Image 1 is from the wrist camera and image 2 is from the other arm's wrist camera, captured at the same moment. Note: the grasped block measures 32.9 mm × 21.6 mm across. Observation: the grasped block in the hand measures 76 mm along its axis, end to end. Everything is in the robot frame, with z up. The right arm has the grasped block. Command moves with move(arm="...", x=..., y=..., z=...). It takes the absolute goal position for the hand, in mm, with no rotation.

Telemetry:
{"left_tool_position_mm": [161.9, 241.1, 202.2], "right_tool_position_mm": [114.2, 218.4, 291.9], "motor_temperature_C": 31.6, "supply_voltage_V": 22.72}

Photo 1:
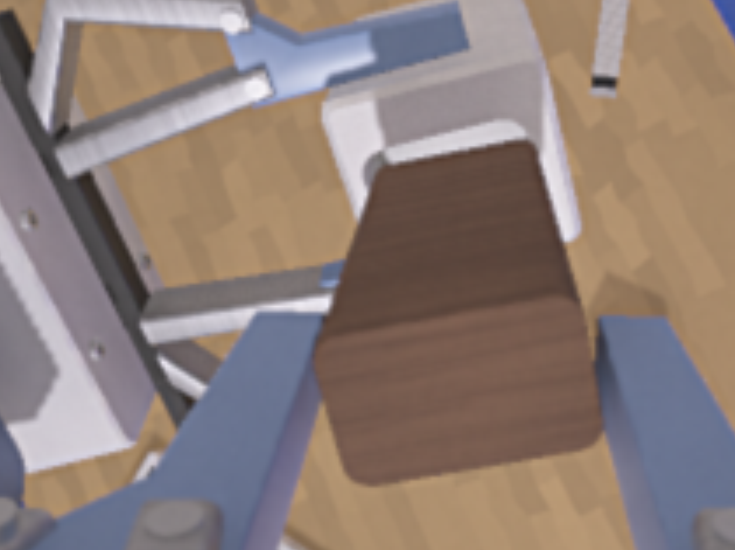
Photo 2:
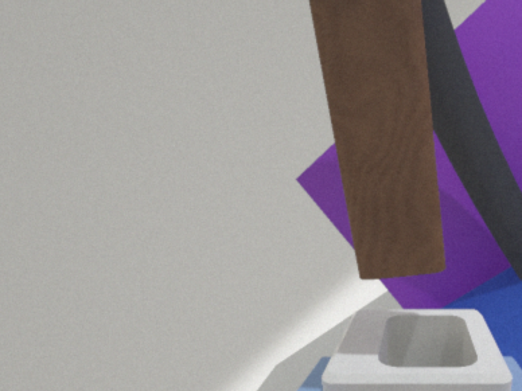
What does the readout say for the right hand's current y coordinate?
218.4

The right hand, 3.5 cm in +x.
move(arm="right", x=149.2, y=218.4, z=291.9)
